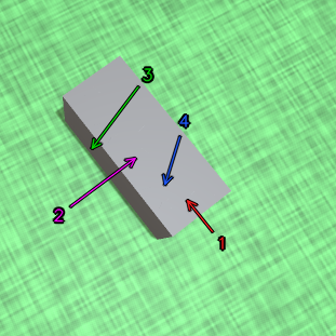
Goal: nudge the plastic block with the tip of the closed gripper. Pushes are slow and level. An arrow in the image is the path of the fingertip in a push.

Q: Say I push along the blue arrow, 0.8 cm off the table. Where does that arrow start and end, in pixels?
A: From (179, 136) to (165, 184)

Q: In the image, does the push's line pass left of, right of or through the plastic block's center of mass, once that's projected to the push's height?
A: Right of it

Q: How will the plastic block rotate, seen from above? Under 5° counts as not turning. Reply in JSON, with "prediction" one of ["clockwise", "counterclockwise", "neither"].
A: {"prediction": "clockwise"}
